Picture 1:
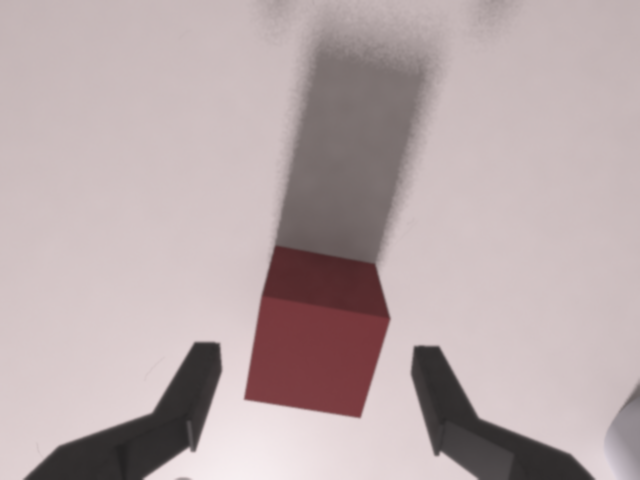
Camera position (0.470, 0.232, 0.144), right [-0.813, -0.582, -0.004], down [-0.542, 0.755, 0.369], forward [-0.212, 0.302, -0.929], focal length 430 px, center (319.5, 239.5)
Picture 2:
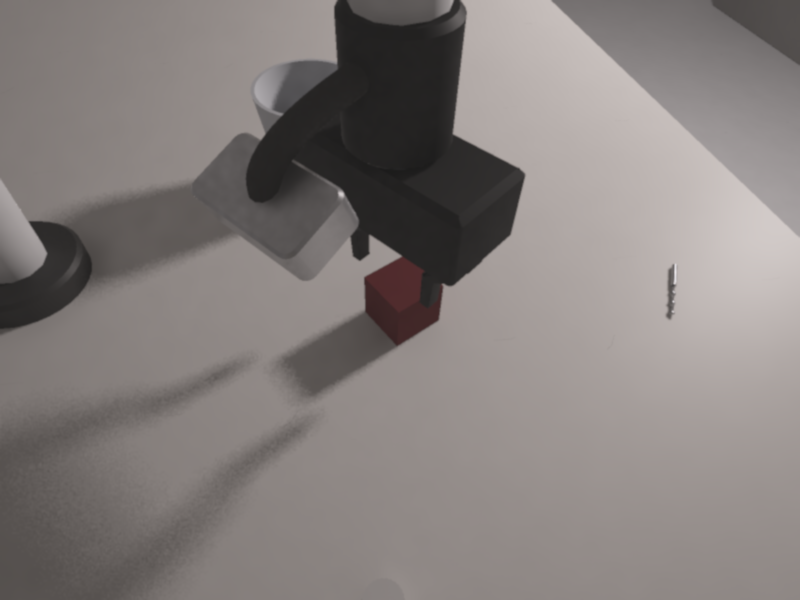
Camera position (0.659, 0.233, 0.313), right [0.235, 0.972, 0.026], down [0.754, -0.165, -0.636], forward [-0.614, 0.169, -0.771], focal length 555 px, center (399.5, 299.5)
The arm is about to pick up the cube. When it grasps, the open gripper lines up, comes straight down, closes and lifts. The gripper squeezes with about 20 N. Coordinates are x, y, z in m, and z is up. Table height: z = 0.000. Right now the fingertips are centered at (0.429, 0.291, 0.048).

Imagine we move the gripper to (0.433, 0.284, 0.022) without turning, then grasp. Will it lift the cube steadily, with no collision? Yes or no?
Yes
